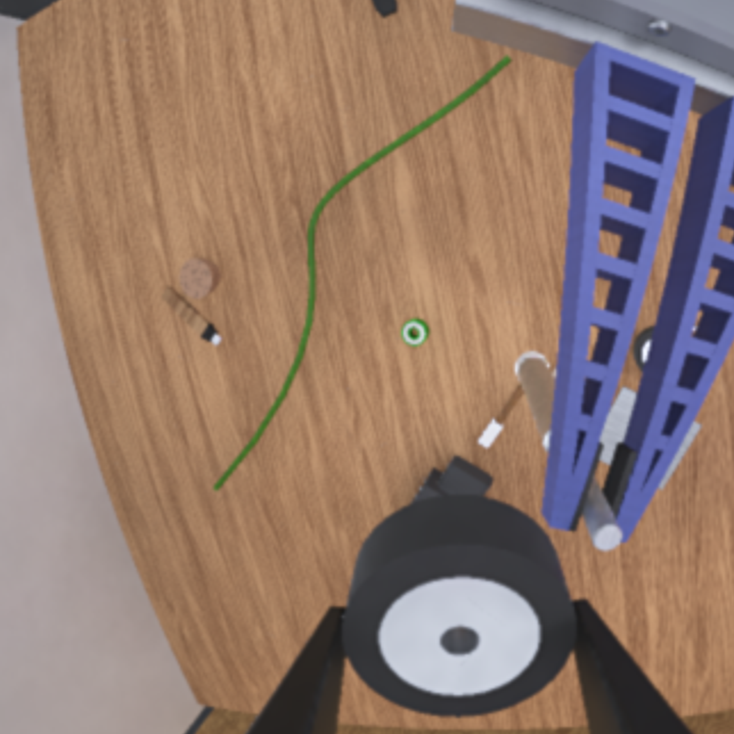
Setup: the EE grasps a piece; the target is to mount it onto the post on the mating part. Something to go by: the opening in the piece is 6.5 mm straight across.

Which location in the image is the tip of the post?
(607, 539)
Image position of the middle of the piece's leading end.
(457, 581)
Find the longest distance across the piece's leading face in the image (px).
205 px
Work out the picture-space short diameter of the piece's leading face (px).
163 px
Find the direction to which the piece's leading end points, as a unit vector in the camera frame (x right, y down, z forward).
[0.00, -0.21, 0.98]
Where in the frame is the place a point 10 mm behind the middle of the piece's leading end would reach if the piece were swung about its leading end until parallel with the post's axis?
(458, 616)
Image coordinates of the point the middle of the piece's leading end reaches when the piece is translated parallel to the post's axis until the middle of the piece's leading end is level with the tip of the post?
(455, 549)
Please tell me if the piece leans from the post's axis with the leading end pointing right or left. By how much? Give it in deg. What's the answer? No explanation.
0°
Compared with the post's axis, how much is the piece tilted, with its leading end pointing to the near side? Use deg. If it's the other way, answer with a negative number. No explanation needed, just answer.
-2
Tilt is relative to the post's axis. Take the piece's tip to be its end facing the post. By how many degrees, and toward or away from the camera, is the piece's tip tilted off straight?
2 degrees, away from the camera.
